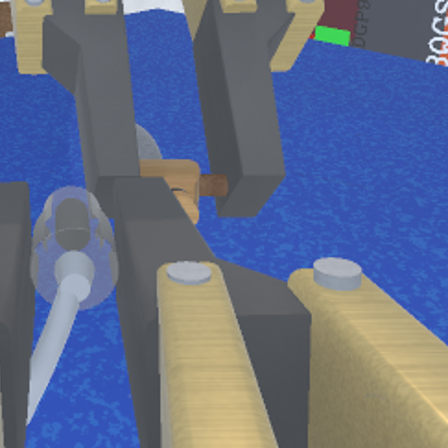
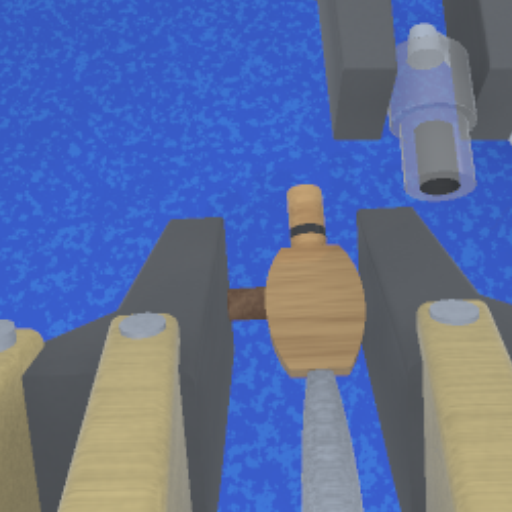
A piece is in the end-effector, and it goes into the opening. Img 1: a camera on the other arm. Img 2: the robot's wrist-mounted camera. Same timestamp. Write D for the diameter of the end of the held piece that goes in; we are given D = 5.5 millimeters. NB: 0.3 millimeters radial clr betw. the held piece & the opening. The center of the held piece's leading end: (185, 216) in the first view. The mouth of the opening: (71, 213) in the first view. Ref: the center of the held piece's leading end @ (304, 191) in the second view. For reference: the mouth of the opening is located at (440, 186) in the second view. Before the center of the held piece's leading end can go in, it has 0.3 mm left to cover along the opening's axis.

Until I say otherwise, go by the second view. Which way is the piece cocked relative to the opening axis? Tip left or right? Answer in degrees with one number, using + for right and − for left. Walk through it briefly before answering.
Tip at (304, 191)
30 mm back along its center line: (321, 386)
If it were straight, that would be at (307, 386)
The difference has a component of 13.7 px right
At about 7.21 px/mm, that's 13.7 / 7.21 = 1.9 mm
Its tail end leans asin(1.9 / 30) = 4° that way, so its tip points left
So: -4
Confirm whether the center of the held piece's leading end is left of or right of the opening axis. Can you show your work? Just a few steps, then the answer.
Tip at (304, 191), opening at (440, 186)
Gap along the axis ≈ 0.3 mm
Pushed straight in, it lands at (303, 189)
Its miss has a component of 135.9 px left
Scale that way ≈ 6.49 px/mm
Offset = 135.9 / 6.49 = 20.9 mm
So: left
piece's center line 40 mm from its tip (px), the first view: (145, 156)
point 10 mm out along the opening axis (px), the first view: (71, 195)
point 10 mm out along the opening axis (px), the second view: (446, 247)
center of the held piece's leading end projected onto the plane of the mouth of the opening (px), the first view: (185, 216)
